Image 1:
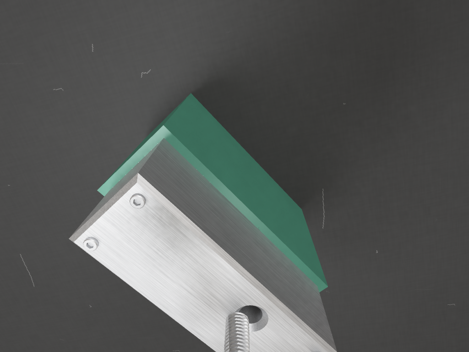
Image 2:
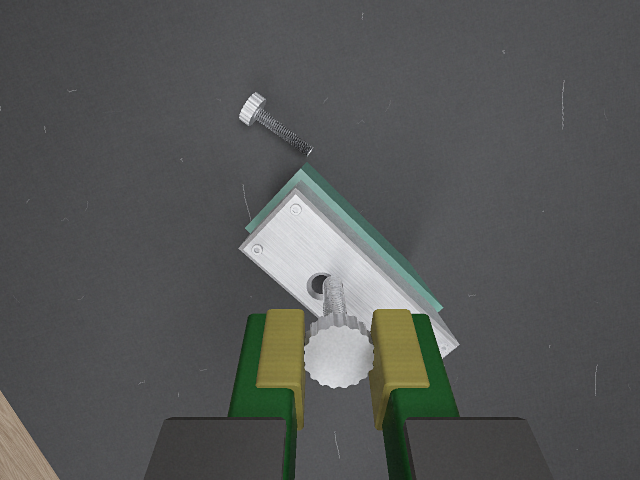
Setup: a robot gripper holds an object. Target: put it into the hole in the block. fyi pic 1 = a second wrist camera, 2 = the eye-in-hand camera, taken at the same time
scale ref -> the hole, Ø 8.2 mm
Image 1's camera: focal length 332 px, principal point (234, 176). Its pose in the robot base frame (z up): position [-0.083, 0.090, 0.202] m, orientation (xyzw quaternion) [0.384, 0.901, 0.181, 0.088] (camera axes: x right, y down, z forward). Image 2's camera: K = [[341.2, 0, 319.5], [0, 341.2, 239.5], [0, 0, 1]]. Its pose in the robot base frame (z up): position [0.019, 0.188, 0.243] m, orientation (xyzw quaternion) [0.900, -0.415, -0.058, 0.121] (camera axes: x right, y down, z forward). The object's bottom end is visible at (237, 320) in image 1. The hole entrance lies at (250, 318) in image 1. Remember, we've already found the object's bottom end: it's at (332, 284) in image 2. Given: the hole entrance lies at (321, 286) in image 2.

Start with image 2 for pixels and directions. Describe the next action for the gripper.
Shift the object 4.4 mm left and 0.6 mm away from the camera. Then slide it straight in.

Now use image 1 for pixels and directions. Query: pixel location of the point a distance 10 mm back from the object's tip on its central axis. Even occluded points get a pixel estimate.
(236, 345)

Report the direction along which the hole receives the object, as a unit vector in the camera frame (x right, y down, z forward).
[0.02, -0.39, 0.92]

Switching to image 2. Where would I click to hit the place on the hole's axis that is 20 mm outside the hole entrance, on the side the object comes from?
(321, 309)

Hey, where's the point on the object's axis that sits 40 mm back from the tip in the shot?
(337, 343)

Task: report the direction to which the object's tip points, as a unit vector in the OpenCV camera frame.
[0.00, -0.28, 0.96]

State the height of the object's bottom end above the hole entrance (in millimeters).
0.2 mm

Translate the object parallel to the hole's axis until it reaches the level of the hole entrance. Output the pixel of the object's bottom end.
(332, 284)

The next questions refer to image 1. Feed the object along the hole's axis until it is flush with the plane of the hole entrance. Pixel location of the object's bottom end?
(237, 319)

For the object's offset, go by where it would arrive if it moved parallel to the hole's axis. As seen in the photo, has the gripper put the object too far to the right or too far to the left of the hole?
It has put it too far to the left.

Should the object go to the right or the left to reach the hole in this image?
The right
